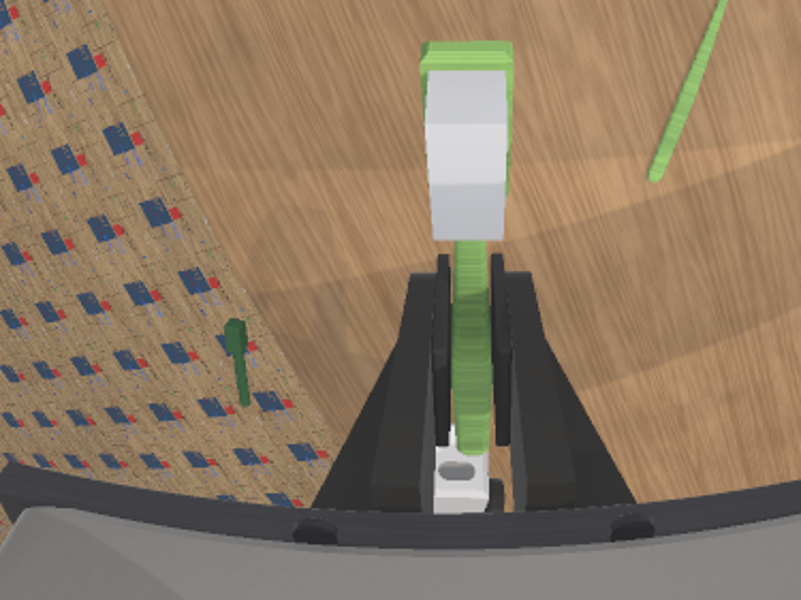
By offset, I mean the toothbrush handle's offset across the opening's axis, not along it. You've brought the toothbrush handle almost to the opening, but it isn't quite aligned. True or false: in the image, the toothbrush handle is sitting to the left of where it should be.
False
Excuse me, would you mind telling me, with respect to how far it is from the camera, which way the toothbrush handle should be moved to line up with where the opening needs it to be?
Farther from the camera
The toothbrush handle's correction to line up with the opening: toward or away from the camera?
Away
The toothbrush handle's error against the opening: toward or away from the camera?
Toward
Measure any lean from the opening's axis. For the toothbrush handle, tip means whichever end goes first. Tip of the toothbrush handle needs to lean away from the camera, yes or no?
No
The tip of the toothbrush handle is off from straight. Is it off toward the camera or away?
away
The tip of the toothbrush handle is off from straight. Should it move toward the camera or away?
toward
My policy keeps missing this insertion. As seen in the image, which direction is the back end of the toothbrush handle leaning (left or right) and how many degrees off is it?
Left, 6 degrees
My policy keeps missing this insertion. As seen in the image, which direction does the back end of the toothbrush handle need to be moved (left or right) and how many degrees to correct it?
Right, 6 degrees
